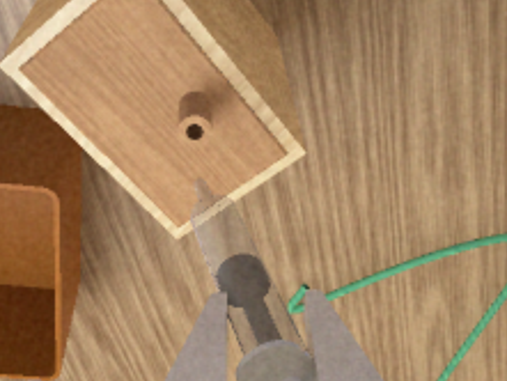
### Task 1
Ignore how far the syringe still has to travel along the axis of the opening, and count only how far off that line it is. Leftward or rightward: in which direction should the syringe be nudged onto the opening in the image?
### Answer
Leftward

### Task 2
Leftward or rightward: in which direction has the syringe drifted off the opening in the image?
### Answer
Rightward

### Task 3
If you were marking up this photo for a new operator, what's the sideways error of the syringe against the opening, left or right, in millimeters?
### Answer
Right, 1.5 mm

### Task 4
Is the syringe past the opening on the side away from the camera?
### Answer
Yes

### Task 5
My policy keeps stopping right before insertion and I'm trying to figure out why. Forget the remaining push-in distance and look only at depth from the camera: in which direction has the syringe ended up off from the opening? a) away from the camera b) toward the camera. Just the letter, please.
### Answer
a

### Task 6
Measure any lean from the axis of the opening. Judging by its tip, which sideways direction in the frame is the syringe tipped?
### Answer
Left
